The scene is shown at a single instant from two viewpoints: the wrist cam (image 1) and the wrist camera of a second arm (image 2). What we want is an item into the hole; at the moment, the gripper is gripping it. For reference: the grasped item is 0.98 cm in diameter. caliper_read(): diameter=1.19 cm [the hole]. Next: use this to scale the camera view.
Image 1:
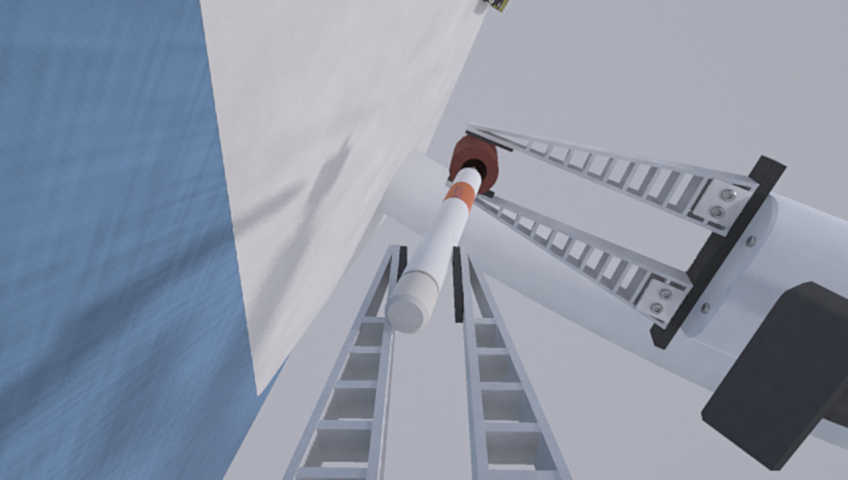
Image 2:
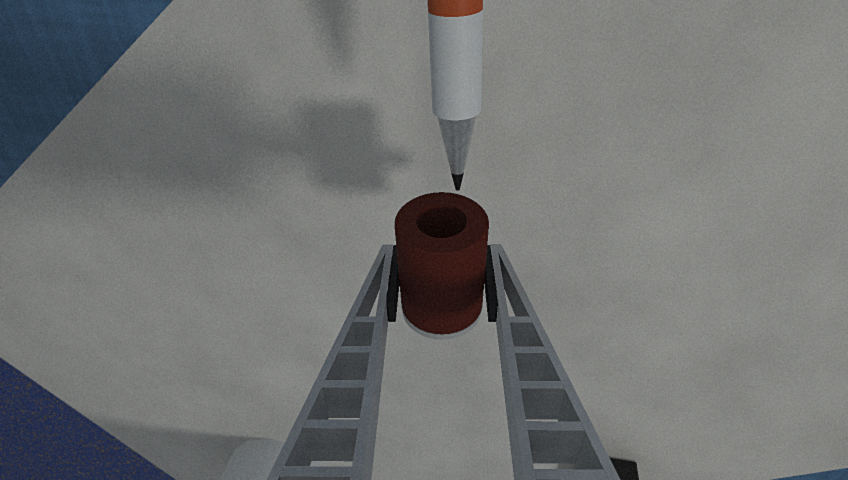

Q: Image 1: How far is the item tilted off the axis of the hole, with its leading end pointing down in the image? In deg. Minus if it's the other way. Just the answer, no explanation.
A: 0.2

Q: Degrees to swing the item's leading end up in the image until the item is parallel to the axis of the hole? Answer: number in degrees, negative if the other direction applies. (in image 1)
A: 0.2

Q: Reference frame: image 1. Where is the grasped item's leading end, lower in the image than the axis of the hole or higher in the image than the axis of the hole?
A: Higher
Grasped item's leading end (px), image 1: (474, 168)
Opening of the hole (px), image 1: (473, 171)
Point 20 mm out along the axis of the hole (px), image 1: (472, 184)
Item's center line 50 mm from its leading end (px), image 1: (456, 205)
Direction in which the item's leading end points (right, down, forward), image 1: [0.20, -0.38, 0.90]
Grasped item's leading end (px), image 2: (457, 189)
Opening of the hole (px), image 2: (441, 220)
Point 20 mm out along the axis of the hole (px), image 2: (441, 147)
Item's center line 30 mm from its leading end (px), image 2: (455, 54)
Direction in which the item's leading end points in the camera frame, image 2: [0.05, 0.78, 0.62]
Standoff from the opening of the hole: 8 mm
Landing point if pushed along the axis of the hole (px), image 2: (457, 217)
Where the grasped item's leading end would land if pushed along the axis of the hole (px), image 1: (474, 163)
